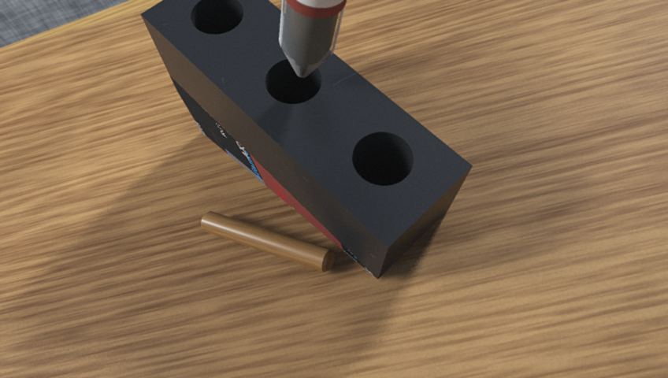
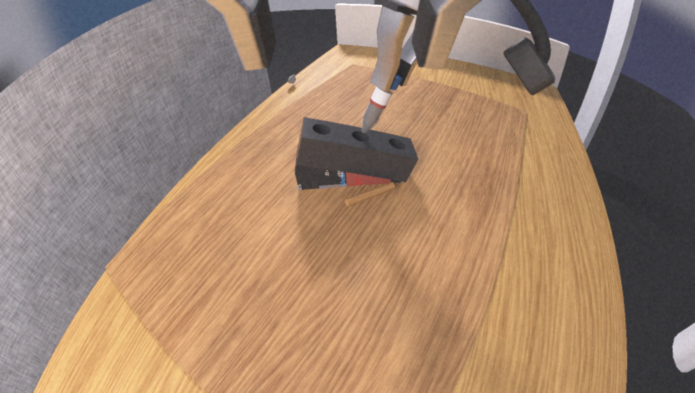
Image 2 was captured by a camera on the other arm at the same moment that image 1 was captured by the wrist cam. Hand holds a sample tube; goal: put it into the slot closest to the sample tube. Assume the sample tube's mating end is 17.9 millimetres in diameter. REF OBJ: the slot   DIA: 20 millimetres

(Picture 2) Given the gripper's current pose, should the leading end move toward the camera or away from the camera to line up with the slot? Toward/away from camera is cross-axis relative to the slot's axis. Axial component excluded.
toward
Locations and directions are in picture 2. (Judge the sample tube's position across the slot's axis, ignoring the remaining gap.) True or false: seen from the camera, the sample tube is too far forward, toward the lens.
False
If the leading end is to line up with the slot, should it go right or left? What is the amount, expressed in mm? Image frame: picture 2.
2 mm left
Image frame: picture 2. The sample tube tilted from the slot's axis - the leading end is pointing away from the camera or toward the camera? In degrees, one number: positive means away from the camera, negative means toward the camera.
-7.5
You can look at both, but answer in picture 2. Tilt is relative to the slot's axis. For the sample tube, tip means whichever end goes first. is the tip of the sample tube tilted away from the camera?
no
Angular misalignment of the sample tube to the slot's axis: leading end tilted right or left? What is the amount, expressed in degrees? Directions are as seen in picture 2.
5.5 degrees left
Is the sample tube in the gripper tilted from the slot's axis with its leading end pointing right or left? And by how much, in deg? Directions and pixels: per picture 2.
5.5 degrees left
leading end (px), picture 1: [302, 72]
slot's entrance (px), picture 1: [293, 80]
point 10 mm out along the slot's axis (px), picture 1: [291, 61]
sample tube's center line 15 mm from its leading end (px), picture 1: [307, 42]
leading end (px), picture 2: [363, 132]
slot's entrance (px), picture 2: [360, 136]
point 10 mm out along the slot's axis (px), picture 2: [363, 128]
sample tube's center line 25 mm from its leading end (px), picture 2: [373, 112]
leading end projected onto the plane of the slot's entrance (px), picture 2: [362, 135]
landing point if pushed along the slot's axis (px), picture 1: [303, 80]
